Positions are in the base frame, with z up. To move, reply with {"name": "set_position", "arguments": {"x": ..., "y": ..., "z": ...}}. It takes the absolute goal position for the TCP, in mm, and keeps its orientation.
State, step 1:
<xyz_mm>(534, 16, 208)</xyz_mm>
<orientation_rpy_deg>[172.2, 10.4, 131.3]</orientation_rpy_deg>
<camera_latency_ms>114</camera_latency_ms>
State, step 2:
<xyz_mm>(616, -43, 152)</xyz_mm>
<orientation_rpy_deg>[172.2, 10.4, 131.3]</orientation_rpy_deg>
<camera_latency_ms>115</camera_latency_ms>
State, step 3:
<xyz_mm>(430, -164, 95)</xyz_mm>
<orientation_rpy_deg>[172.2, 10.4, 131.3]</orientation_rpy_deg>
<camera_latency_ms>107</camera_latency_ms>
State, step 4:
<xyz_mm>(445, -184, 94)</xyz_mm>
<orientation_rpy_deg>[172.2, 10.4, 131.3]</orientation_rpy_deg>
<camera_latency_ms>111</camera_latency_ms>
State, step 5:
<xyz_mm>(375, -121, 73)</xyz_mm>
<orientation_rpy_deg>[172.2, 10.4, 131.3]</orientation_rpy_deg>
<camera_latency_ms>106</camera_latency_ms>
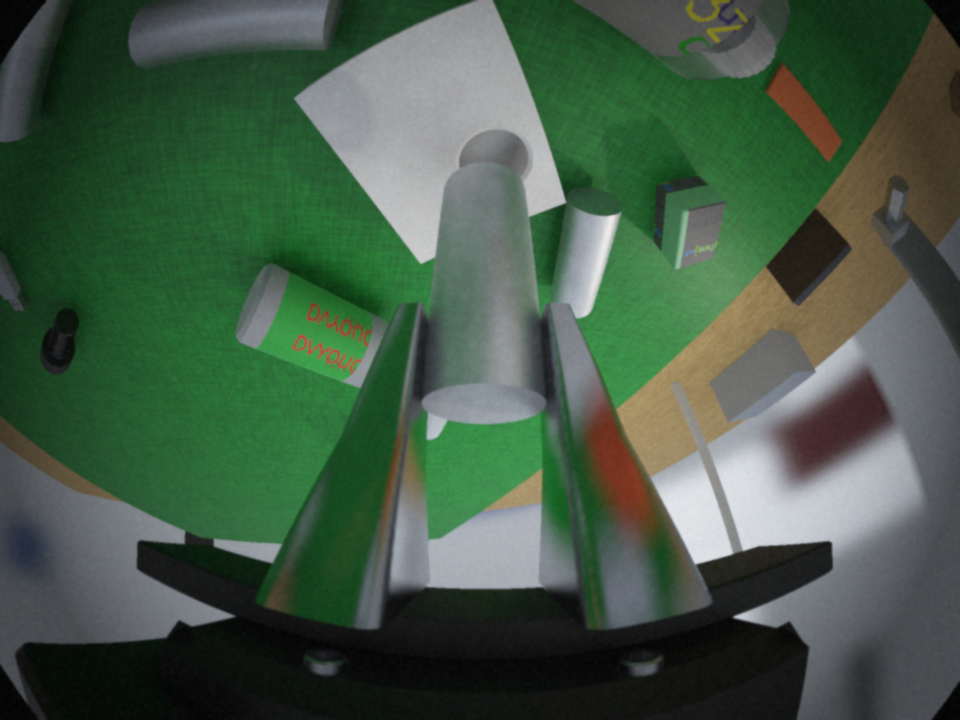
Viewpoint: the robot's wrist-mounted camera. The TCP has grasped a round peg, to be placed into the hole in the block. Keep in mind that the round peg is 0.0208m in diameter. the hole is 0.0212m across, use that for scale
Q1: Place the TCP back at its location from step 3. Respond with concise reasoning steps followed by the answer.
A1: Now at (375, -121, 73)
Move by (55, -43, 22)
x: 375 + 55 = 430
y: -121 - 43 = -164
z: 73 + 22 = 95
Answer: {"name": "set_position", "arguments": {"x": 430, "y": -164, "z": 95}}
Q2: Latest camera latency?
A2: 106 ms
